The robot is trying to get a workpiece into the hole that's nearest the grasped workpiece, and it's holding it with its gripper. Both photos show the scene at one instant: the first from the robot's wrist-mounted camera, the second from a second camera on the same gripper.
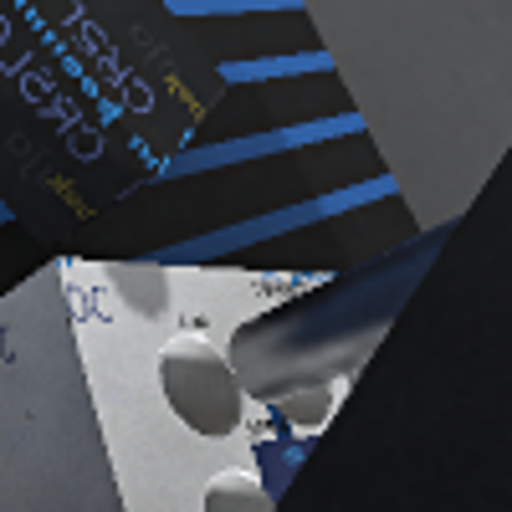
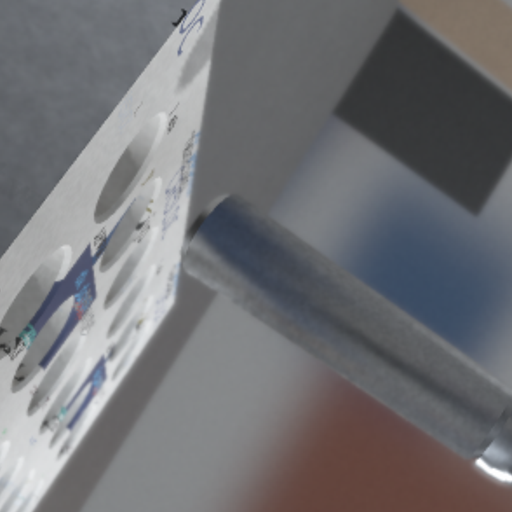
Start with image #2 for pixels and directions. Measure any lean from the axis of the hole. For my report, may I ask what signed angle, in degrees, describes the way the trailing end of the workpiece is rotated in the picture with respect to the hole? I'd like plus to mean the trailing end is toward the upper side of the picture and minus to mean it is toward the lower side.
-2.3°
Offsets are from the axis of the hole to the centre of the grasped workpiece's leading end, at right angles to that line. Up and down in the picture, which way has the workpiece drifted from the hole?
Down
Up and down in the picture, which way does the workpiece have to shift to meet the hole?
Up
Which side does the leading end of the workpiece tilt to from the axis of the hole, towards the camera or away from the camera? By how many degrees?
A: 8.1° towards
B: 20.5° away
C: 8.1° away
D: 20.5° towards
C
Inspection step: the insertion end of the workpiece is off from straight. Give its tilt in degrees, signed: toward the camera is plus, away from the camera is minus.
-8.1°
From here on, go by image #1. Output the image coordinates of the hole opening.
(202, 384)
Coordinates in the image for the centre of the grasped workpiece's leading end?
(257, 364)
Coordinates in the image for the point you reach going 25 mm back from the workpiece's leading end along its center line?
(397, 299)
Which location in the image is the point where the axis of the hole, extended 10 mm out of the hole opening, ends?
(255, 355)
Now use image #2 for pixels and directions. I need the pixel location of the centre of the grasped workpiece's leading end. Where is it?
(203, 227)
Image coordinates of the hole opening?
(131, 168)
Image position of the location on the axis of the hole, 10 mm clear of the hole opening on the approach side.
(216, 223)
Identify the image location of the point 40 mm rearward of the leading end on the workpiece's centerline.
(493, 427)
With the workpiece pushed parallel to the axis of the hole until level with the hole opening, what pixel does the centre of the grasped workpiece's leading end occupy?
(126, 177)
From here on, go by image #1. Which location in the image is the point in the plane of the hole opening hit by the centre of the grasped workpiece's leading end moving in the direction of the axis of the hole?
(209, 390)
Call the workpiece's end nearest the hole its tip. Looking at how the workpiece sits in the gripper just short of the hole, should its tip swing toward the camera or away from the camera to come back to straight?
Its tip should swing 8.1° toward the camera.
